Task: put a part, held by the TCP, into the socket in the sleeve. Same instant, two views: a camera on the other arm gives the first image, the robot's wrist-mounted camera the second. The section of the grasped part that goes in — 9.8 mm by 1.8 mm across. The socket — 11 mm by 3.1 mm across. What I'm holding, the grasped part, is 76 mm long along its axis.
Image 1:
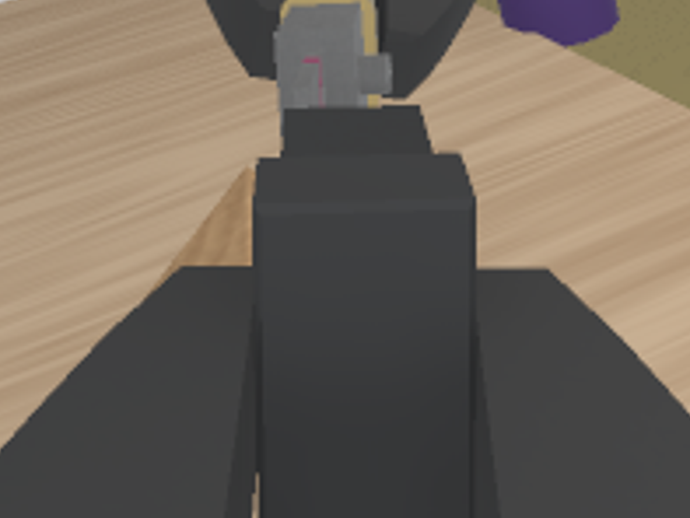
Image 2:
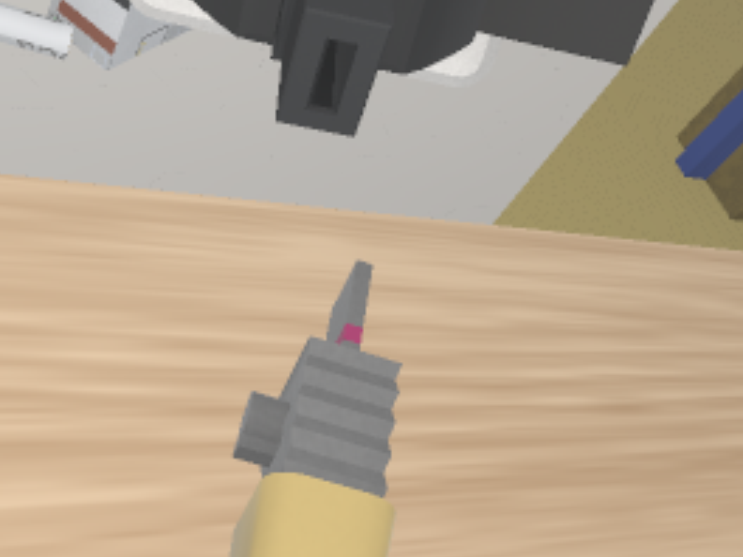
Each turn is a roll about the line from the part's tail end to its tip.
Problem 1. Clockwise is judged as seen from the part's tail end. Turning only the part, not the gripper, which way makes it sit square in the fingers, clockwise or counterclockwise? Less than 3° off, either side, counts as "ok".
counterclockwise
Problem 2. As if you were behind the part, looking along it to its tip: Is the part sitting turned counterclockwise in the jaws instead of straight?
no
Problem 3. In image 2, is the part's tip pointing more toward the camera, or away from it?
away
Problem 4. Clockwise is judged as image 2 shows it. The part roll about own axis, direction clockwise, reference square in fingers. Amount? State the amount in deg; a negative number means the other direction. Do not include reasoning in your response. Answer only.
14
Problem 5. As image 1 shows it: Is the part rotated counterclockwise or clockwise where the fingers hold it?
counterclockwise
